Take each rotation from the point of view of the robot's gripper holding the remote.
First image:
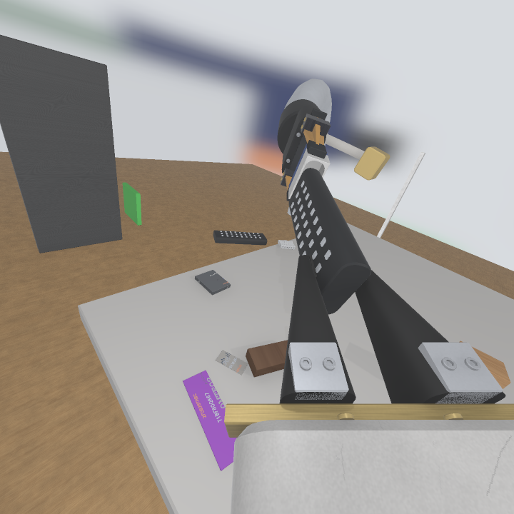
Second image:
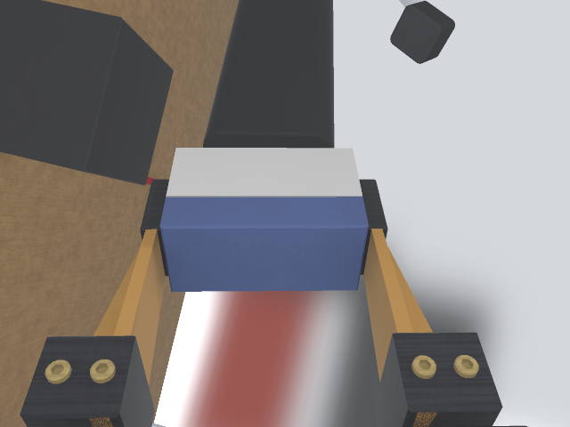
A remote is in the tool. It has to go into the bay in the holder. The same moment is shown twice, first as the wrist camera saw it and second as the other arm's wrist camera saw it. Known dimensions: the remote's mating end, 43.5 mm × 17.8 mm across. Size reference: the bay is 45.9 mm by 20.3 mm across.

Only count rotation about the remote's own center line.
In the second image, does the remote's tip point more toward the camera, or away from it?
Toward
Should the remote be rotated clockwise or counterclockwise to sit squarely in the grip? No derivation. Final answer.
Counterclockwise
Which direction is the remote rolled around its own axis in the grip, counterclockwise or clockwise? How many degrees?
19.1° clockwise
